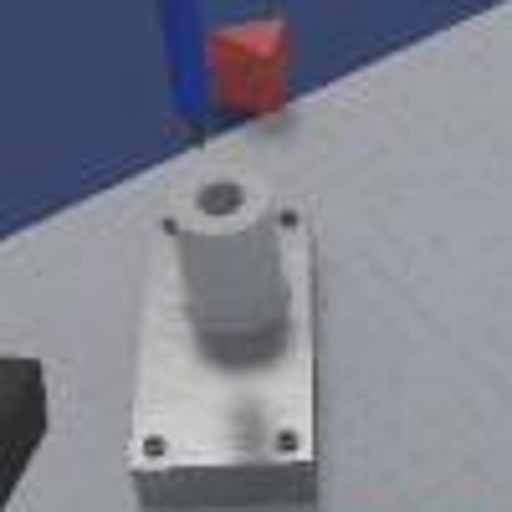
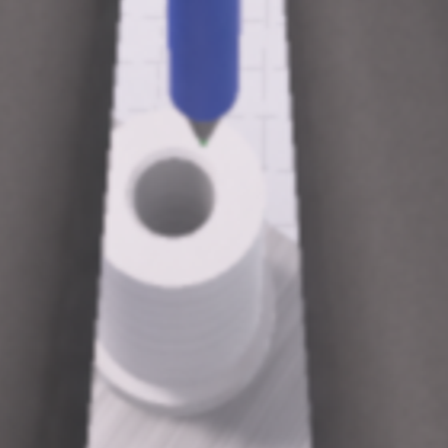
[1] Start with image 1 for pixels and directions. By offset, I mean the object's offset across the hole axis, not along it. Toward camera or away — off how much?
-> 6 mm toward the camera.

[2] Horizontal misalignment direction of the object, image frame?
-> left

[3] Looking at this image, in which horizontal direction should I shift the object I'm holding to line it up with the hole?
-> To the right.

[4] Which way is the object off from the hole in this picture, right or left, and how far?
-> Left, 2 mm
